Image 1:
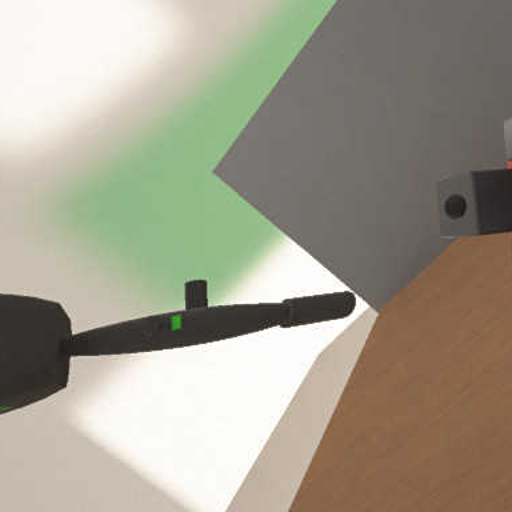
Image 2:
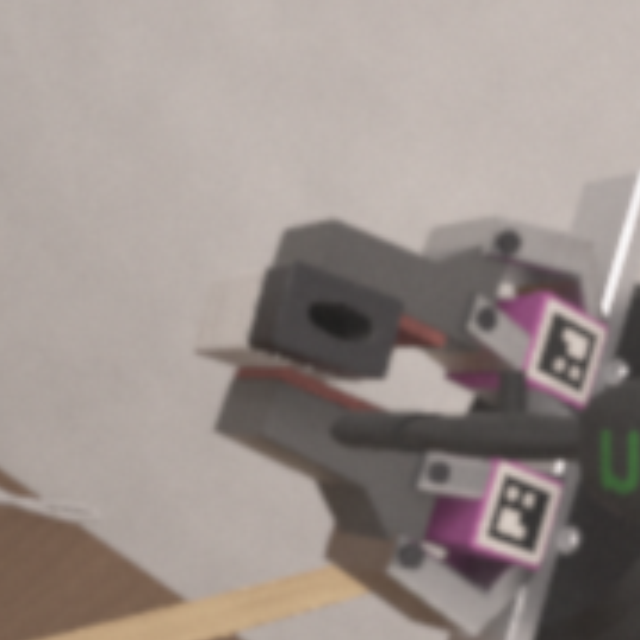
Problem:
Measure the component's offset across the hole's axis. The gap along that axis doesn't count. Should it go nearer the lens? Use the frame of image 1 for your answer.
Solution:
Yes
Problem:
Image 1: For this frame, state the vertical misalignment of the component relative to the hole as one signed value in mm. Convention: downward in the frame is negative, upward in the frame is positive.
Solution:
-17 mm
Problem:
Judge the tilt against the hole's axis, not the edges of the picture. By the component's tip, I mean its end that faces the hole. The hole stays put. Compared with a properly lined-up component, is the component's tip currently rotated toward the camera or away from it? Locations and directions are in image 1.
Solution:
The tip is rotated 12° away from the camera.
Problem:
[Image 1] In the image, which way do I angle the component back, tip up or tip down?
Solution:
Tip up
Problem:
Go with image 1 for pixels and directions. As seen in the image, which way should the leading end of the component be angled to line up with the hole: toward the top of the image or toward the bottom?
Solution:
top
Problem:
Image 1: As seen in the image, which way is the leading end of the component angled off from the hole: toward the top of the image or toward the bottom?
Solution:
bottom
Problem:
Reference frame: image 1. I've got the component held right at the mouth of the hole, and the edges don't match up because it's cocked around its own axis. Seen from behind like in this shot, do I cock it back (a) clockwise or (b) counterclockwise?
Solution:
a
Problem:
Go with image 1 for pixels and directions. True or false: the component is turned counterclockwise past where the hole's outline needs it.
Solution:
True
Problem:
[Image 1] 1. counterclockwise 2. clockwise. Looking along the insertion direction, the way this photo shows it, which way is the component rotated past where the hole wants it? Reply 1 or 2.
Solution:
1
